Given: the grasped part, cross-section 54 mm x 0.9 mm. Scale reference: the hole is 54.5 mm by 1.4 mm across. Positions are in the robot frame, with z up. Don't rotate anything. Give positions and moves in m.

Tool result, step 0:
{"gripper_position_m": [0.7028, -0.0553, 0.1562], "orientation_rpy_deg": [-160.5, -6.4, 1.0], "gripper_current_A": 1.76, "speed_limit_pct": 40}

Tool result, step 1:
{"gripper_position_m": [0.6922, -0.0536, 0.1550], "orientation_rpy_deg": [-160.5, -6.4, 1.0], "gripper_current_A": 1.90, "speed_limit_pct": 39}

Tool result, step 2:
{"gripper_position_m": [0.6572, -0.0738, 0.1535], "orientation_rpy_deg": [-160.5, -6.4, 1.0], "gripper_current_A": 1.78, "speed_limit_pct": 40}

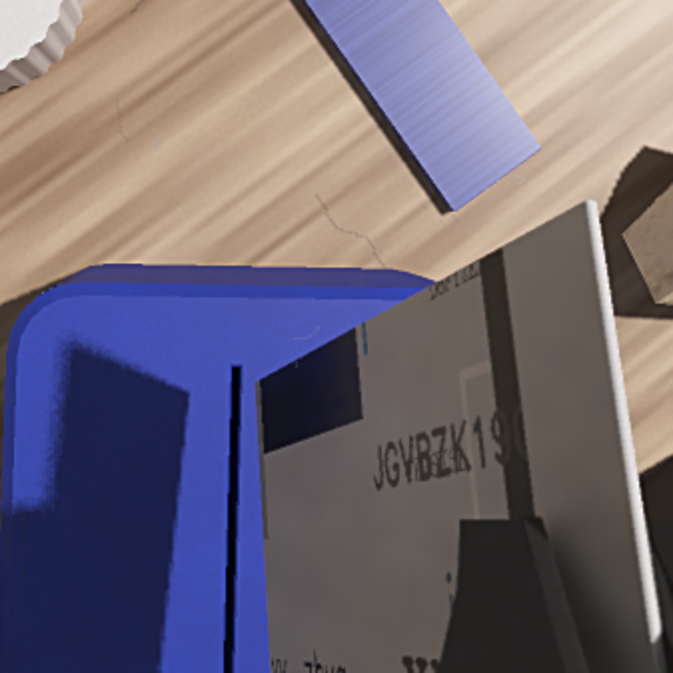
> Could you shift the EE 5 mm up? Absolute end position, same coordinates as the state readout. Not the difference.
[0.6572, -0.0738, 0.1585]

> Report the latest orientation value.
[-160.5, -6.4, 1.0]

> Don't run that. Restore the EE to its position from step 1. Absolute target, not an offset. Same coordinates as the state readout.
[0.6922, -0.0536, 0.1550]
